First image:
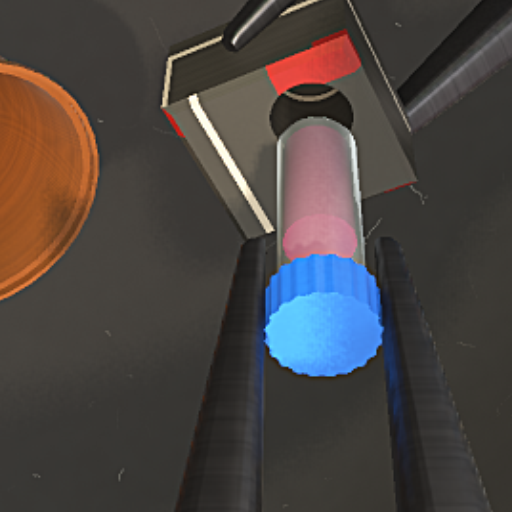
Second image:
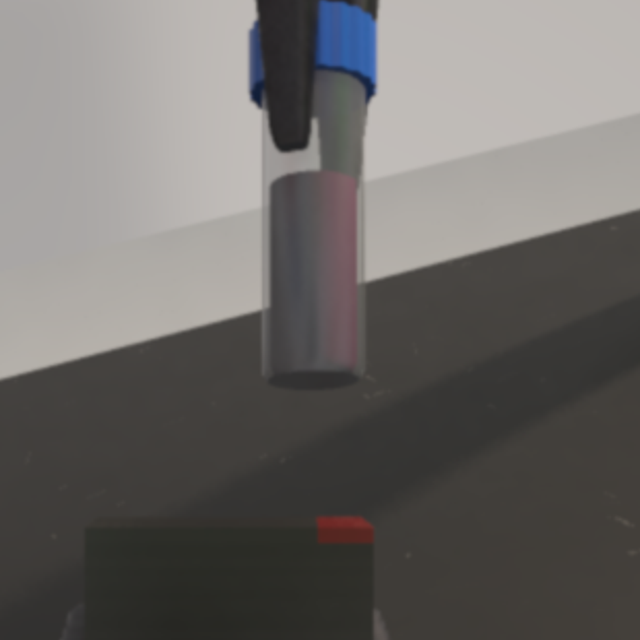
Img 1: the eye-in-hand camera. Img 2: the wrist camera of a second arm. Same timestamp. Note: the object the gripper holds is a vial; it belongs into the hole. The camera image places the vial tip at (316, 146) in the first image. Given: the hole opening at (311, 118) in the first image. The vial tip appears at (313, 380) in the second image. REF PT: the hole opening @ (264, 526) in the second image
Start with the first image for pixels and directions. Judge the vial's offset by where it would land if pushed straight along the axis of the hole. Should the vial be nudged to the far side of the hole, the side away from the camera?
Yes
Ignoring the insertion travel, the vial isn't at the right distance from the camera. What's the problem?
It's too close to the camera.
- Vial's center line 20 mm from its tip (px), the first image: (319, 238)
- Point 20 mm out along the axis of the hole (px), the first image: (314, 199)
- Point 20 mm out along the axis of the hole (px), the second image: (264, 343)
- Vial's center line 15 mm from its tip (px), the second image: (312, 241)
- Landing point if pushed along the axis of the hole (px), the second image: (313, 523)
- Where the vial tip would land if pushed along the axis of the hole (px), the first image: (313, 86)
